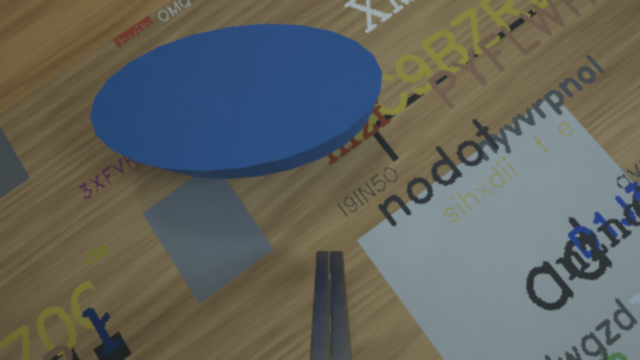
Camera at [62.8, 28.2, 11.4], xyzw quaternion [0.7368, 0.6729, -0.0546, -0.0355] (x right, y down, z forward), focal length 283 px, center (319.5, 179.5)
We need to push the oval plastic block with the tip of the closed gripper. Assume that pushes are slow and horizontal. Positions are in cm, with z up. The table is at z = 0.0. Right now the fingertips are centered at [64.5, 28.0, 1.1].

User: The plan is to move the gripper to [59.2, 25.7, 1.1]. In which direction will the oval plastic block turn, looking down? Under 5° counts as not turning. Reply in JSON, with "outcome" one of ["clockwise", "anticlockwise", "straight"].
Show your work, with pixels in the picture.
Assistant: The push goes from [329, 263] to [255, 127].
In the picture, it goes mostly up.
The center of mass is at [244, 106].
The push's line passes through the center of mass.
Pushing up, through the center of mass, slides it with almost no turn.
Answer: {"outcome": "straight"}

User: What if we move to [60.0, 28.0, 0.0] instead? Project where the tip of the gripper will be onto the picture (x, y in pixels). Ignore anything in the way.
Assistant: [319, 148]

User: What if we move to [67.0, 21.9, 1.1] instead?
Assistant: [161, 352]

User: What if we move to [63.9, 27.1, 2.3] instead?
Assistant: [298, 252]
